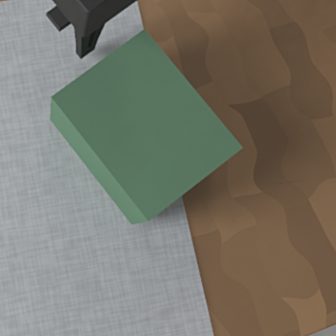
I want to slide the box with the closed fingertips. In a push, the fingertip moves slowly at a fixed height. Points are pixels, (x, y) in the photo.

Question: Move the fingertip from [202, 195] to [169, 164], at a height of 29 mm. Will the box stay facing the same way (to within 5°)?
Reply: Yes.
